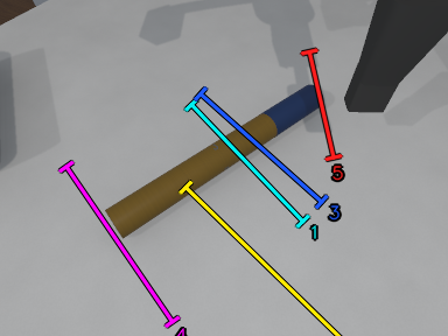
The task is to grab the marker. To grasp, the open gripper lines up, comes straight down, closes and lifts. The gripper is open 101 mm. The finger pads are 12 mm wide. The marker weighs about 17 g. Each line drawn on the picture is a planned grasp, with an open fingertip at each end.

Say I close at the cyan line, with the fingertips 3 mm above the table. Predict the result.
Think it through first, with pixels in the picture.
Open fingertips: (191, 104) and (302, 221)
Way in: clear.
The fingers overlap it by 13 mm from their tips.
Width at the pads: 15 mm
Once gripped, the pads press on it head-on.
Weight: about 17 g
Center of mass: (228, 150), 6 mm horizontally from the middle of where it's gripped
The pads can hold that.
Answer: It's held firmly, and lifts cleanly.
